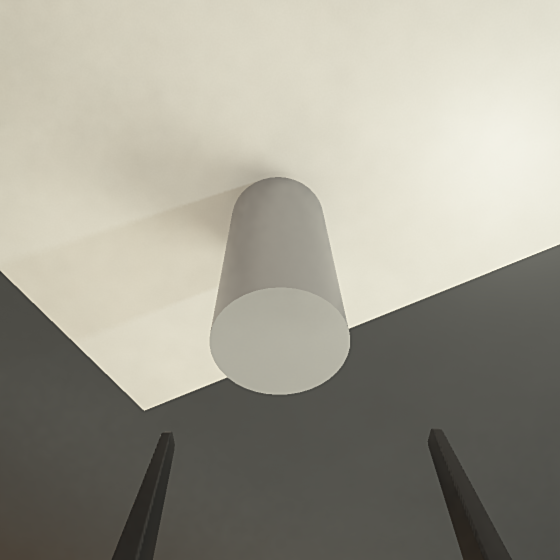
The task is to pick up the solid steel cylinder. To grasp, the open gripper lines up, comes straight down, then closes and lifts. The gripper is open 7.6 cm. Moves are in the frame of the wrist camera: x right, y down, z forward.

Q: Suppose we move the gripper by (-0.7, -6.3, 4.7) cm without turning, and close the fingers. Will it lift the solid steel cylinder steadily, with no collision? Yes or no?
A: No

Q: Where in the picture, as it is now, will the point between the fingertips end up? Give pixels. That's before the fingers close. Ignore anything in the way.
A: (279, 240)

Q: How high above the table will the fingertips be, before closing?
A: 8.3 cm

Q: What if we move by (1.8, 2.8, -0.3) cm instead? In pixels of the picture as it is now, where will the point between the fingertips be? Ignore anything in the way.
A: (363, 537)

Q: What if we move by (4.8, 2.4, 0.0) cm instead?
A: (463, 517)

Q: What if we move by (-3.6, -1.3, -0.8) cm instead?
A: (173, 401)
